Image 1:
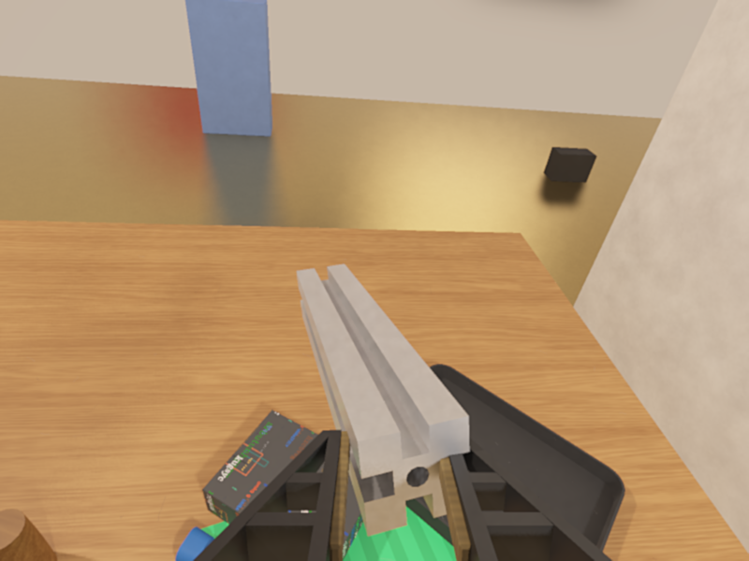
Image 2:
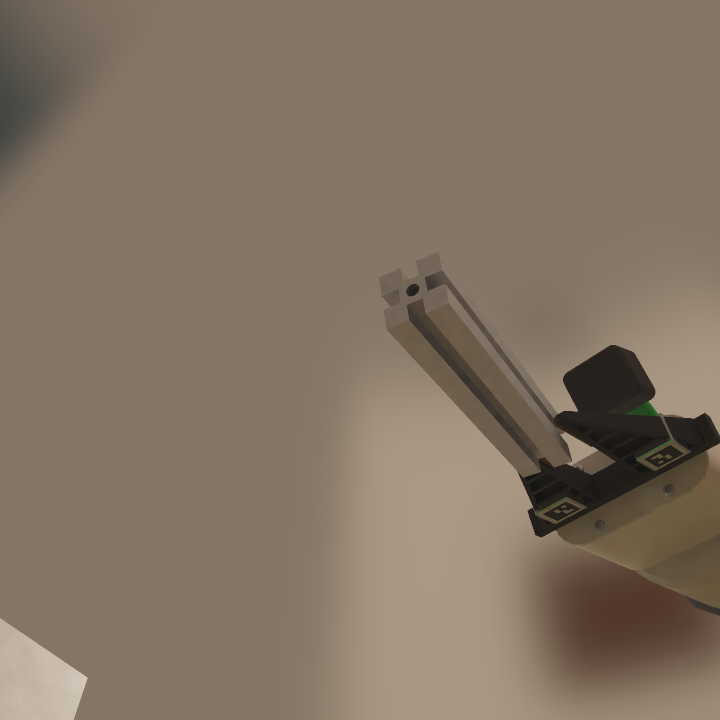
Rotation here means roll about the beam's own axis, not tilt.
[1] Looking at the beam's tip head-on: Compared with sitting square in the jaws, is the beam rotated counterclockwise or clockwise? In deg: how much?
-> Clockwise, 5 degrees

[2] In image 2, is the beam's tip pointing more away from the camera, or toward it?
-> Toward

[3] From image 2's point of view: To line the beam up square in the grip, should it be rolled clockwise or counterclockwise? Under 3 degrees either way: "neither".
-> Counterclockwise

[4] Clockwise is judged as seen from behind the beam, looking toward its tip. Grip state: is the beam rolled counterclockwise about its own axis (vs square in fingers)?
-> Yes
